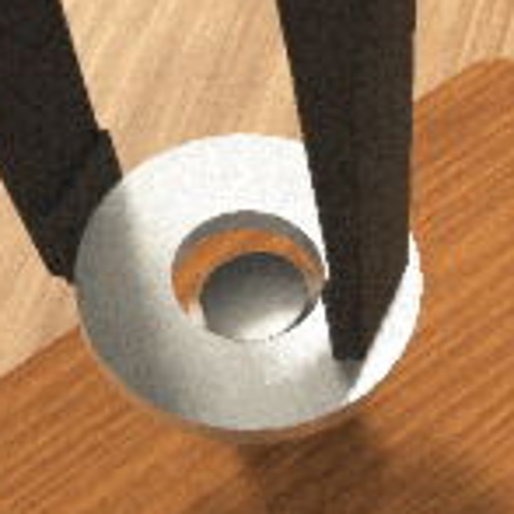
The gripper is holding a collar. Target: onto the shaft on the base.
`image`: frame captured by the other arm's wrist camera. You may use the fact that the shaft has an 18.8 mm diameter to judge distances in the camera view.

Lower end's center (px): [247, 291]
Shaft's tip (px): [253, 295]
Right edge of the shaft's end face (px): [306, 281]
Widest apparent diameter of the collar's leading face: 340 px
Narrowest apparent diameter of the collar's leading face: 290 px
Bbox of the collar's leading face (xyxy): [77, 154, 416, 445]
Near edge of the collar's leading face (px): [283, 442]
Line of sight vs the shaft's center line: 38°
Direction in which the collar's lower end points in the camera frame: [-0.16, 0.54, 0.83]
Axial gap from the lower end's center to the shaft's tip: 4 mm
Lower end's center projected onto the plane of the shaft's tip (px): [252, 312]
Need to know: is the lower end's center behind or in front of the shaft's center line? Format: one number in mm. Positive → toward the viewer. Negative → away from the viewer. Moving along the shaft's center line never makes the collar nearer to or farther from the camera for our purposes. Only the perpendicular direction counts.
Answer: 3
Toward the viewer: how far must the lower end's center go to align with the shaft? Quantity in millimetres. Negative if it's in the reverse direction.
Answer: -3
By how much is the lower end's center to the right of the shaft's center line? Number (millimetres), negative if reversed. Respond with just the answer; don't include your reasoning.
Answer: -1
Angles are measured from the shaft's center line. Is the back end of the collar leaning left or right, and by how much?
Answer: Right, 9°
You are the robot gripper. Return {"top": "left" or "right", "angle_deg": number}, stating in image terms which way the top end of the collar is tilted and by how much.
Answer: {"top": "right", "angle_deg": 9}
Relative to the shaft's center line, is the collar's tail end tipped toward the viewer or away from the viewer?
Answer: Toward
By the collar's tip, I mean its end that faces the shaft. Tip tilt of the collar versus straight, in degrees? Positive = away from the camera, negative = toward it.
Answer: +7°
